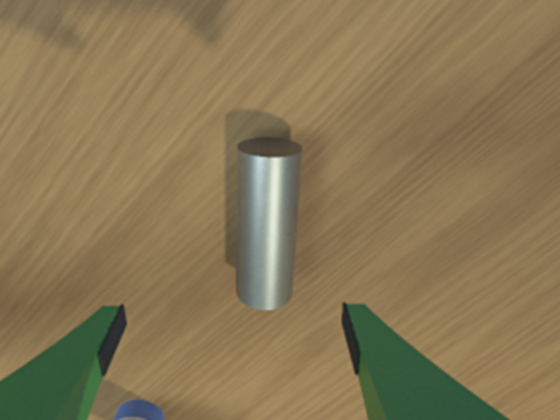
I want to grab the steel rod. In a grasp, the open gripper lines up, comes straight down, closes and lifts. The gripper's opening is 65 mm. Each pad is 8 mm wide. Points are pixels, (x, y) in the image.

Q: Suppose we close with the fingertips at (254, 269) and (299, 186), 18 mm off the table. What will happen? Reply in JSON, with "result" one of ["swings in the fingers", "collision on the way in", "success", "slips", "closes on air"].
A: {"result": "collision on the way in"}
